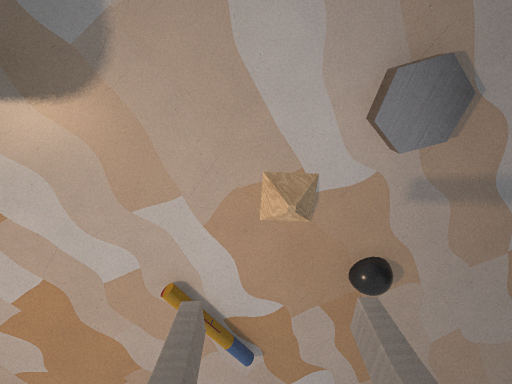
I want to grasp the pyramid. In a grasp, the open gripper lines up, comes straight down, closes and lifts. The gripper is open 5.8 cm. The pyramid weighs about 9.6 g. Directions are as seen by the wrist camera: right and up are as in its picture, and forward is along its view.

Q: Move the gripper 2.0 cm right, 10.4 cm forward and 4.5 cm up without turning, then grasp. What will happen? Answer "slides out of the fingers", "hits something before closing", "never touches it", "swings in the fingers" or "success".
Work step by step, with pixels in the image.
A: Open fingertips: (255, 196) and (326, 195)
Their height above the table: 0.7 cm
Way in: clear.
The fingers overlap it by 1.2 cm from their tips.
They meet a corner or a slope.
That's too steep for friction to hold.
Answer: slides out of the fingers
